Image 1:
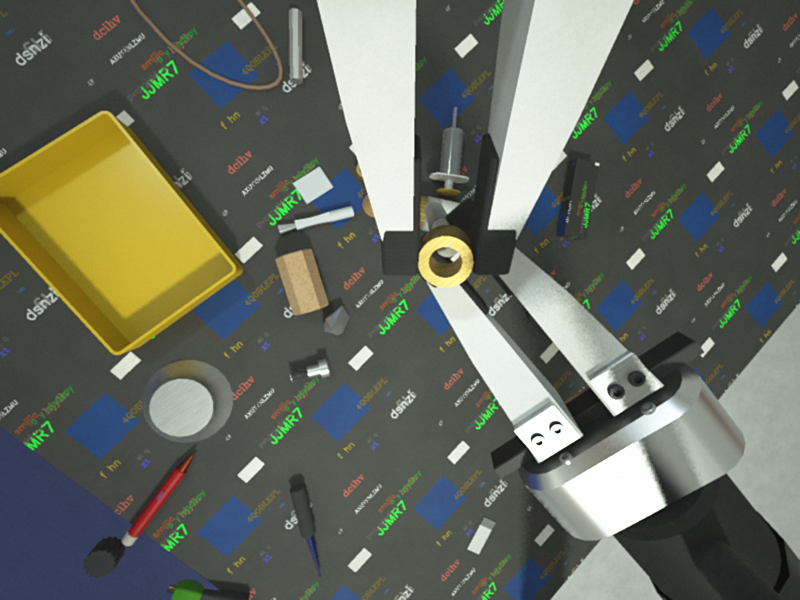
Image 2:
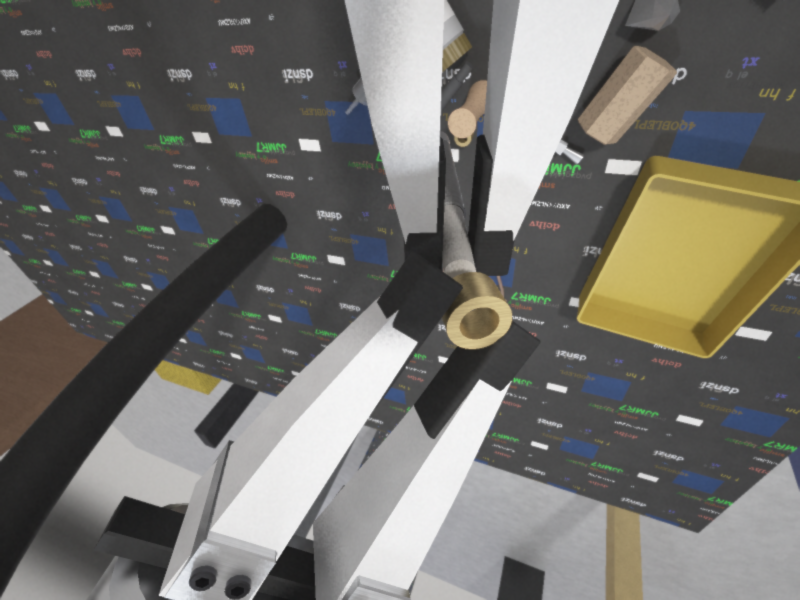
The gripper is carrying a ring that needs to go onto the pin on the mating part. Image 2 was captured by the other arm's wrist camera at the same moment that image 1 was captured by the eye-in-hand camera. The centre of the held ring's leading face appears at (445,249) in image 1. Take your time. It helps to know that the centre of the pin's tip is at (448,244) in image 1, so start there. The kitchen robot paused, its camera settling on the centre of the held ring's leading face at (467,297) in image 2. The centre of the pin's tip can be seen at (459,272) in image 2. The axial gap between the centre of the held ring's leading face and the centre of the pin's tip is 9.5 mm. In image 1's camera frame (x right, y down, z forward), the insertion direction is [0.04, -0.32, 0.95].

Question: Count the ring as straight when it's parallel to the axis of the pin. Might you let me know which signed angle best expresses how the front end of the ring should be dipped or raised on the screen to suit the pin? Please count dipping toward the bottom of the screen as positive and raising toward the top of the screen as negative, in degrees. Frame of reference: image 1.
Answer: +9.0°
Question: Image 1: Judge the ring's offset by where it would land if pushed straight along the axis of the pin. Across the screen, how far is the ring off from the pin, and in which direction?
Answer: 1.5 mm to the left
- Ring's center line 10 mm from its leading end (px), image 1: (445,261)
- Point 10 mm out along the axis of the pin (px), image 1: (450,250)
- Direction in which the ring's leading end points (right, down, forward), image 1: [0.11, -0.47, 0.88]
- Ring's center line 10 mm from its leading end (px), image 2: (478,321)
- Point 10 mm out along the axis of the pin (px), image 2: (463,295)
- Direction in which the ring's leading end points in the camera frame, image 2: [-0.14, -0.57, 0.81]
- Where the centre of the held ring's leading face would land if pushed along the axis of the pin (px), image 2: (463,276)
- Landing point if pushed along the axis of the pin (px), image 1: (443,243)
